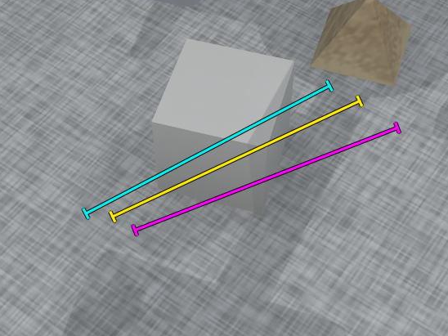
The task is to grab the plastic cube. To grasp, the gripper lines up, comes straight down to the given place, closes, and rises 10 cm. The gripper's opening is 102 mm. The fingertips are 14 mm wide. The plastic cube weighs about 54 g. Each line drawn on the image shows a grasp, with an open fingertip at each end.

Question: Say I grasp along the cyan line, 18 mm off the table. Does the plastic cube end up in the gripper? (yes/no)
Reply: yes
